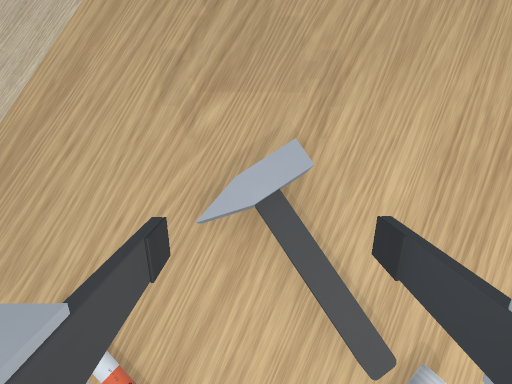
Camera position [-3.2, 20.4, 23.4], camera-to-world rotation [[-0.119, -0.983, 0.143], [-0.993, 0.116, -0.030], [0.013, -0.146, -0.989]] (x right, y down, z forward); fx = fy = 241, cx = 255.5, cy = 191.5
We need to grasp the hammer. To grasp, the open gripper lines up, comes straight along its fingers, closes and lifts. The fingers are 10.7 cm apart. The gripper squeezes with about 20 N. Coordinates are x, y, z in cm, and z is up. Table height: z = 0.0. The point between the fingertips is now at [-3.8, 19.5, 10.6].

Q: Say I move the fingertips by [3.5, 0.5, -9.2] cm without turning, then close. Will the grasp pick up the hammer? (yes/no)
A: no

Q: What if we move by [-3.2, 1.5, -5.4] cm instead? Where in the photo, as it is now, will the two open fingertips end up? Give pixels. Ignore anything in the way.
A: [176, 280] and [324, 279]

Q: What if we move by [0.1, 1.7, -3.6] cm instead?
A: [160, 235] and [321, 234]

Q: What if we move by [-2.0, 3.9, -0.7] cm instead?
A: [101, 282] and [303, 280]

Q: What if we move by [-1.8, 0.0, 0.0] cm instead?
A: [171, 272] and [380, 270]

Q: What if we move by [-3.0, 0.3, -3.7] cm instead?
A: [186, 281] and [349, 280]

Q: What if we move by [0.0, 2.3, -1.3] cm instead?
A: [136, 240] and [324, 239]

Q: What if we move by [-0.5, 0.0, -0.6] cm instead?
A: [173, 245] and [370, 244]
